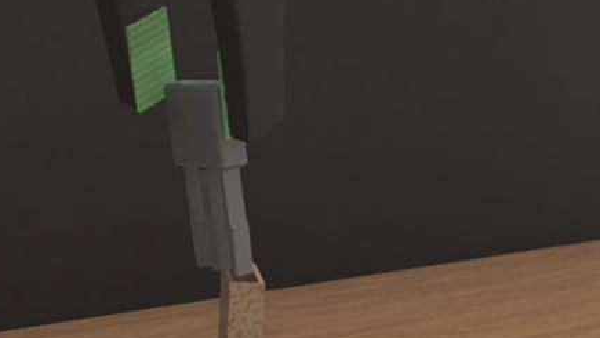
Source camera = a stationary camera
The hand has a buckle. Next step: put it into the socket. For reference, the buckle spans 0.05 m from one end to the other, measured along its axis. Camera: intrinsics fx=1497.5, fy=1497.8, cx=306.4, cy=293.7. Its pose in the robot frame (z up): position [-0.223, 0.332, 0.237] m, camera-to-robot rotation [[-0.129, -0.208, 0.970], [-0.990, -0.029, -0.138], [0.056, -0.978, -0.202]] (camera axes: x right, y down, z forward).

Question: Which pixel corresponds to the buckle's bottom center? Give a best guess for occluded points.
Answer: [225, 269]
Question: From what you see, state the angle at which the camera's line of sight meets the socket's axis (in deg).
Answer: 79.0°
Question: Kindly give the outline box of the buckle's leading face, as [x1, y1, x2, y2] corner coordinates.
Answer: [197, 262, 253, 276]
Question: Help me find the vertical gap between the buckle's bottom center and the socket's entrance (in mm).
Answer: 1.4 mm
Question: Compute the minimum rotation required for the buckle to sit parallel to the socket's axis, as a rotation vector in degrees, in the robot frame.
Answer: [11, 0, 0]
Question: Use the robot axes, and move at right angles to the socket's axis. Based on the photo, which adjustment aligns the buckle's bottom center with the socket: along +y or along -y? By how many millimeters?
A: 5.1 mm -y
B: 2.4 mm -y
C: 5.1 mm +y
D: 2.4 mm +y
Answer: A
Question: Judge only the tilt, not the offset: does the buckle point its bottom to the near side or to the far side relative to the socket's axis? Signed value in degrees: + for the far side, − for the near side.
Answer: +0.8
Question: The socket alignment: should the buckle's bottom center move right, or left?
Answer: right
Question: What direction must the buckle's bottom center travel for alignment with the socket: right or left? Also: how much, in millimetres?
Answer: right, 4.7 mm
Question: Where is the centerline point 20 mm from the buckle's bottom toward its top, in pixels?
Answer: [214, 195]
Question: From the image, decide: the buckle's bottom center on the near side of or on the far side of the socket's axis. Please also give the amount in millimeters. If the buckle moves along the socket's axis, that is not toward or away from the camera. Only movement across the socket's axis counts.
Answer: near side, 3.8 mm
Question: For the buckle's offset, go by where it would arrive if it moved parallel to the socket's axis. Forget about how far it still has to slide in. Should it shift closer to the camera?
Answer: No
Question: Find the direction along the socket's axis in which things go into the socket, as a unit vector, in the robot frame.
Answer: [0.00, 0.00, -1.00]
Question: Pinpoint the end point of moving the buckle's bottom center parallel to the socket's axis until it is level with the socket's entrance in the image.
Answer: [224, 274]
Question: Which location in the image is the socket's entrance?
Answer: [242, 272]
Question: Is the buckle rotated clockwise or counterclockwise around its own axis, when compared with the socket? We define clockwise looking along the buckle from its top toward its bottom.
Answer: counterclockwise
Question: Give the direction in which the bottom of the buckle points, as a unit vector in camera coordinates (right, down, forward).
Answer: [0.13, 0.97, 0.22]
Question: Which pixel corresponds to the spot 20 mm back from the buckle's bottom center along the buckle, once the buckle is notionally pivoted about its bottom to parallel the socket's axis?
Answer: [228, 194]
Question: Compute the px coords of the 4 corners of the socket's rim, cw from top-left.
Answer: [226, 263], [250, 263], [259, 282], [234, 282]
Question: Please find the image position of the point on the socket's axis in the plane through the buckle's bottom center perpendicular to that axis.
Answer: [242, 267]
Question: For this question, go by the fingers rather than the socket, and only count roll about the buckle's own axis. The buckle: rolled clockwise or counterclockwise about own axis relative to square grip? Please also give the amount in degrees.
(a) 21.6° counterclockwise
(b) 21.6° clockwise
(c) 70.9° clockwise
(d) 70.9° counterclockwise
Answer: b
